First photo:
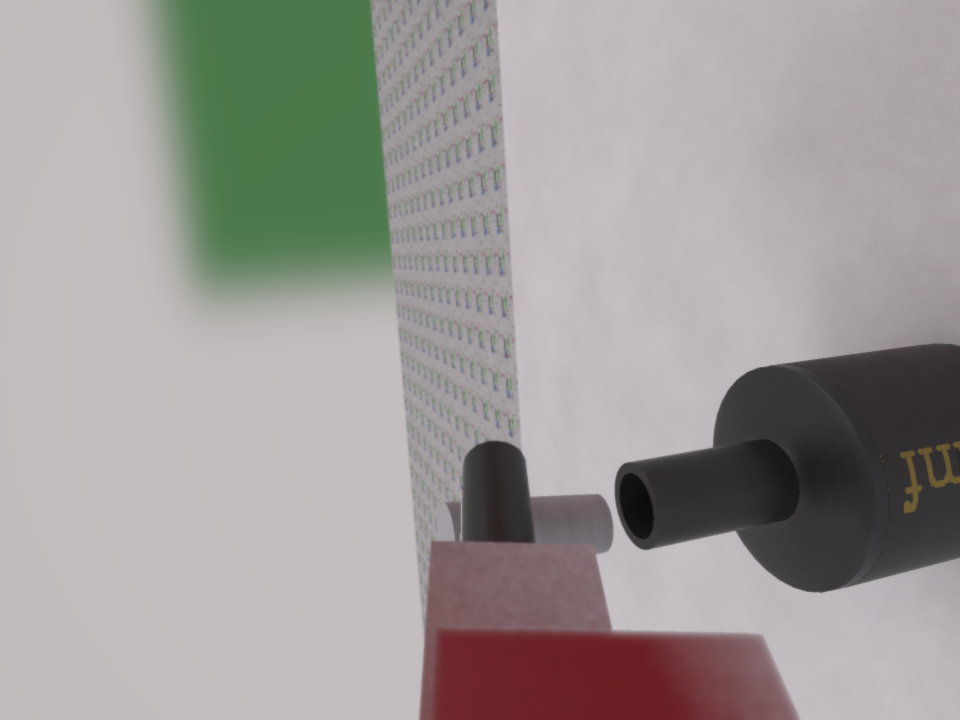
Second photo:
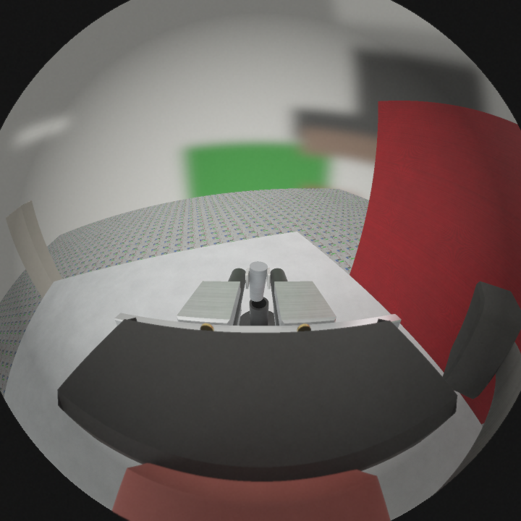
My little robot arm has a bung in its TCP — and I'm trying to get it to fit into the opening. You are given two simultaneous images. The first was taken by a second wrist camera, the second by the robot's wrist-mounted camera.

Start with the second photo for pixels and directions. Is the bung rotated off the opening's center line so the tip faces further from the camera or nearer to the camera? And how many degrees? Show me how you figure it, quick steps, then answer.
If it were straight, the bung would be seen about 45° from end-on
It's seen about 48° from end-on
Its back end leans 48 - 45 = 3° further from the camera, so its tip points nearer to the camera
Answer: Nearer, 3°
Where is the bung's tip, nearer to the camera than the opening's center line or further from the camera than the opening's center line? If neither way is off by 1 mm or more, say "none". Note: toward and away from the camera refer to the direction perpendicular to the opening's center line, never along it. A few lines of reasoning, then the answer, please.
The second photo: tip at (256, 296), opening at (259, 302)
The first photo: tip at (599, 523), opening at (635, 505)
Let g be the gap along the axis, d the offset away from the second photo's camera, and s the offset to the right in the second photo
s ≈ -2.2 mm
In the second photo it looks 5.0 mm out along the axis: 0.69 g + 0.73 d + 0.01 s = 5.0
In the first photo it looks 1.9 mm across the axis (down is positive): -0.68 d - 0.73 s = 1.9
Solving: g = 7.7 mm, d = -0.4 mm
Answer: none
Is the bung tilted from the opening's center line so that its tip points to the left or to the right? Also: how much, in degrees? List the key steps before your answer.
Tip at (256, 296)
30 mm back along its center line: (258, 267)
If it were straight, that would be at (255, 267)
The difference has a component of 2.9 px to the right
At about 1.35 px/mm, that's 2.9 / 1.35 = 2.1 mm
Its back end leans asin(2.1 / 30) = 4° that way, so its tip points to the left
Answer: Left, 4°
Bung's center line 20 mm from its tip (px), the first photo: (502, 533)
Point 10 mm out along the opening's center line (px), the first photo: (590, 514)
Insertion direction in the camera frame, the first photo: [0.95, -0.11, 0.30]
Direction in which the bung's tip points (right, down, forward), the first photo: [0.95, -0.03, 0.30]
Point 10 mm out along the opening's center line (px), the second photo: (258, 294)
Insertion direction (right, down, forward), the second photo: [0.00, 0.84, 0.55]
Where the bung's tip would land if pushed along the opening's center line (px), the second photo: (256, 303)
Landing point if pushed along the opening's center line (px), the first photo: (635, 515)
